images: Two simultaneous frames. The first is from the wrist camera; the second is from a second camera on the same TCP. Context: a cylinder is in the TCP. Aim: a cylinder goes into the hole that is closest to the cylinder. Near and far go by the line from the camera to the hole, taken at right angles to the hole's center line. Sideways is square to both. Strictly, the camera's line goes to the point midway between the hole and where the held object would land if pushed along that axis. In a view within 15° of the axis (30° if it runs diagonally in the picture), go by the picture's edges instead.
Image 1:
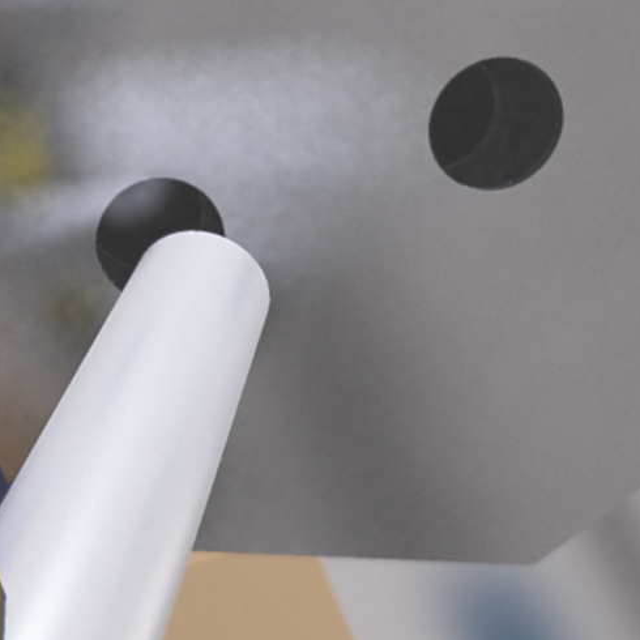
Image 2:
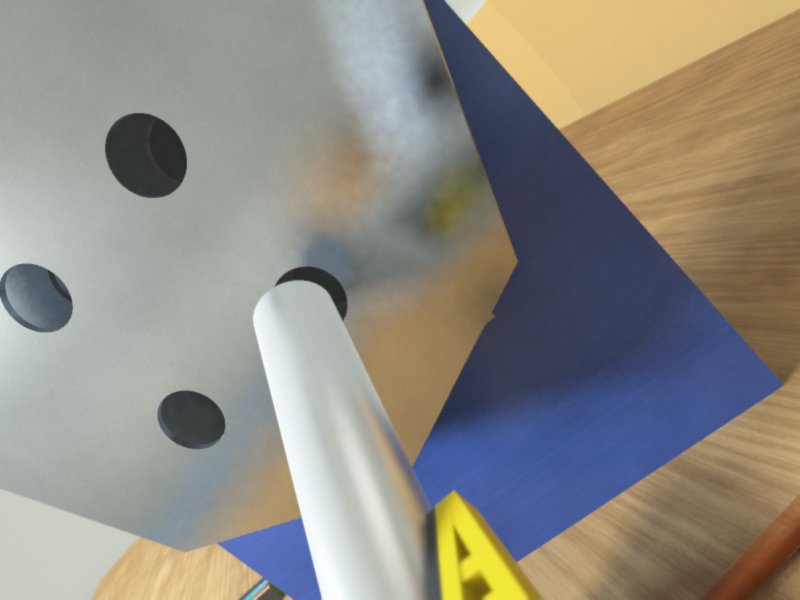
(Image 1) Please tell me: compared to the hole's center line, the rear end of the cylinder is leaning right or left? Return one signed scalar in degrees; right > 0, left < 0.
-27
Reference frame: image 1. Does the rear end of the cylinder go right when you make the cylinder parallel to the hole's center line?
Yes
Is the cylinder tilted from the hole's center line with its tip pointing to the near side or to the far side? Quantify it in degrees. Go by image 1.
4° to the near side
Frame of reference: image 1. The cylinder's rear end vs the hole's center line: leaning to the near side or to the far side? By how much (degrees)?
4° to the far side
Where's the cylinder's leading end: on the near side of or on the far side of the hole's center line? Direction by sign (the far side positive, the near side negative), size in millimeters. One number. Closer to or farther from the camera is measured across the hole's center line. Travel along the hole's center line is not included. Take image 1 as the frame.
4.5
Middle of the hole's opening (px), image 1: (160, 241)
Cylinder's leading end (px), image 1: (201, 291)
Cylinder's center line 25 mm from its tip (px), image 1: (159, 386)
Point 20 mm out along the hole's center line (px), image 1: (175, 271)
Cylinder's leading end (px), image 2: (294, 315)
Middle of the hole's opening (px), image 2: (309, 302)
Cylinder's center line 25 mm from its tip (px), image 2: (316, 375)
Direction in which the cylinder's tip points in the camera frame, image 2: [-0.35, -0.53, 0.78]
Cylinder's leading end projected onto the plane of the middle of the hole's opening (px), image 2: (311, 287)
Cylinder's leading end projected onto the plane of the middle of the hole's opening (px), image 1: (182, 257)
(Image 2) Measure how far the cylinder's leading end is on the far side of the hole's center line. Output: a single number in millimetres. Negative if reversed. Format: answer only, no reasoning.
-4.6
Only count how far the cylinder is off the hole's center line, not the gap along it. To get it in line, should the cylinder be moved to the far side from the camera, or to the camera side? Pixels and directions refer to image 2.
To the far side from the camera, 4.6 mm.
